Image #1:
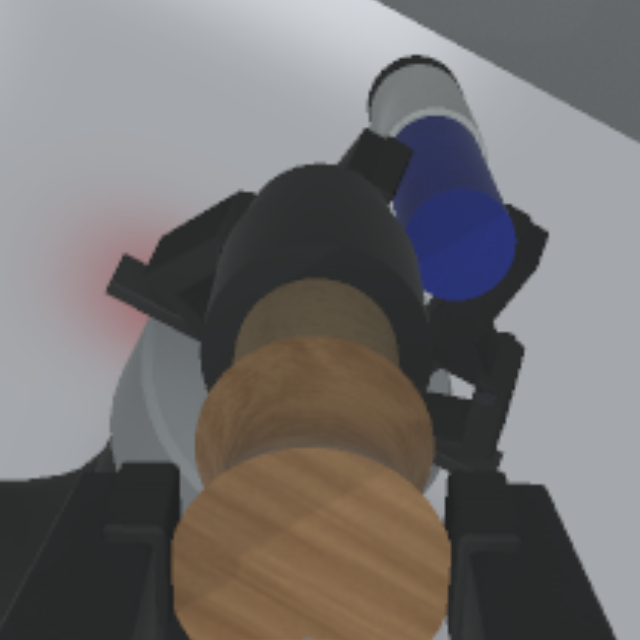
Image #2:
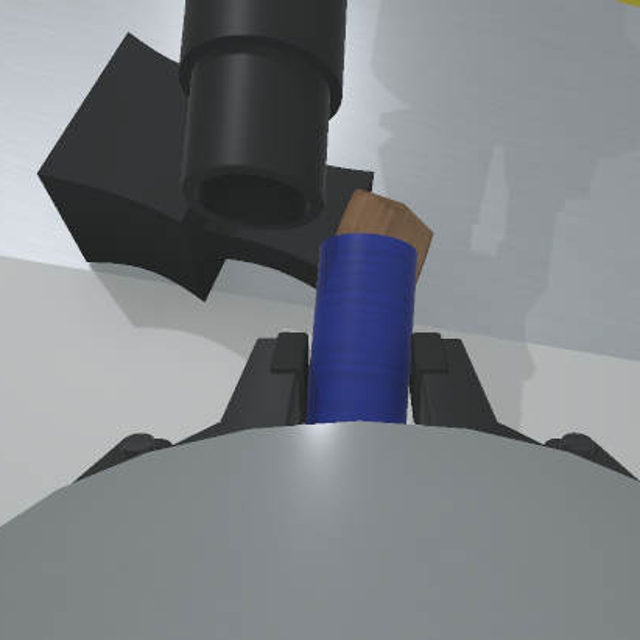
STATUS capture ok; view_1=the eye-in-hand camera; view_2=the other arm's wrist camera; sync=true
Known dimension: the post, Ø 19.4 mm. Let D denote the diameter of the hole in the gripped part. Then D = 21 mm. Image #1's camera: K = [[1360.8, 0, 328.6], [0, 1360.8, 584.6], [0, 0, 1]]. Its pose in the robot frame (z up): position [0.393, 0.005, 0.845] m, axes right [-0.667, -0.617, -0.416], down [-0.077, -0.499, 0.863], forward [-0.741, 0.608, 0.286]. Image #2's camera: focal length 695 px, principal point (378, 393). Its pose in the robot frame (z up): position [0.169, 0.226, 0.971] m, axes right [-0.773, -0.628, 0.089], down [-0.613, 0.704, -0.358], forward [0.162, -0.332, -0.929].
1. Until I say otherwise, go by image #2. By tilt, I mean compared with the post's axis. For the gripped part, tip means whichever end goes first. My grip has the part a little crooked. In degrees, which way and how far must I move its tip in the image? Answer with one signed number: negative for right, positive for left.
2°

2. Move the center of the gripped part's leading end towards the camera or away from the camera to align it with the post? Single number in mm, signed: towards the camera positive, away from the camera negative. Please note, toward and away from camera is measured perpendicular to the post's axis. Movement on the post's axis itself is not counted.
-7.2

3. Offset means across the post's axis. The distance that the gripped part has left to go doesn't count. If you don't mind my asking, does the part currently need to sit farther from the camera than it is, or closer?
farther

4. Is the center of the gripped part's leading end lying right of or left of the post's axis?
Left

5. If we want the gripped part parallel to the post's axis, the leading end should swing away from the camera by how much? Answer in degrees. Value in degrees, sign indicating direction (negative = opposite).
1
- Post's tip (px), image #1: (459, 246)
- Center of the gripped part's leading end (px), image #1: (319, 243)
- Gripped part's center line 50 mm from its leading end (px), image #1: (316, 347)
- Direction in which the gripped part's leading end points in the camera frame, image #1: [0.00, -0.50, 0.87]
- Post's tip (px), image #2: (369, 252)
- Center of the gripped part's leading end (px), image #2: (253, 201)
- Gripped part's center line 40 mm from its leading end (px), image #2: (267, 12)
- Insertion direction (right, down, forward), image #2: [-0.07, 0.98, -0.16]
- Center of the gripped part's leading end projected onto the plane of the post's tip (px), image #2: (251, 224)
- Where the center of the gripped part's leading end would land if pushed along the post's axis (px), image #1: (319, 234)
